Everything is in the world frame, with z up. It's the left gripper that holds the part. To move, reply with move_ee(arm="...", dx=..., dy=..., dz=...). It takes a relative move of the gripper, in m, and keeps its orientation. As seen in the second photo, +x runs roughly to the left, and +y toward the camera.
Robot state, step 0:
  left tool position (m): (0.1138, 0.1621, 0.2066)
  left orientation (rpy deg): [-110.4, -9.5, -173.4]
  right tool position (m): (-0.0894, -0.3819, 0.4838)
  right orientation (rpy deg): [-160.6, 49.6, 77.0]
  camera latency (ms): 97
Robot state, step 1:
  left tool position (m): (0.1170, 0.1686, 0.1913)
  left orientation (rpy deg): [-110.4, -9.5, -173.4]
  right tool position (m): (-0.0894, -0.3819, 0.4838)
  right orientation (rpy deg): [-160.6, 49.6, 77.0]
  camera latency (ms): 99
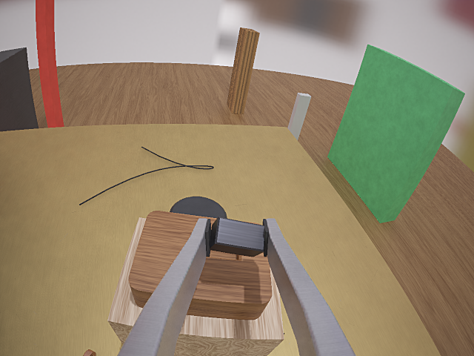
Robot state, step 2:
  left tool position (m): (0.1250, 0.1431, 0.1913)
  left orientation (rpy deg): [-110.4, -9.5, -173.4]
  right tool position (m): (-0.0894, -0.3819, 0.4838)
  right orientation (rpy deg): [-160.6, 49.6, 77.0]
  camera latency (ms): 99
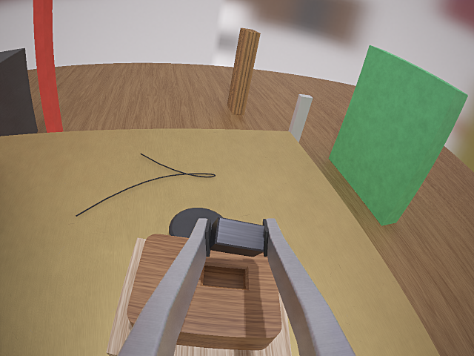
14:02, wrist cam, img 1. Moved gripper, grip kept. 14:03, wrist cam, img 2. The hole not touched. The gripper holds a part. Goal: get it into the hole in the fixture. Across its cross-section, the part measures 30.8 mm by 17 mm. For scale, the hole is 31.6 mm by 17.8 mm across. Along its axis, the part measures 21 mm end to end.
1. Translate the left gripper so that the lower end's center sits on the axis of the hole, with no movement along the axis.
move_ee(arm="left", dx=-0.0006, dy=0.0066, dz=0.0000)
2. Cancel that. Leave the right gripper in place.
move_ee(arm="right", dx=0.0000, dy=0.0000, dz=0.0000)
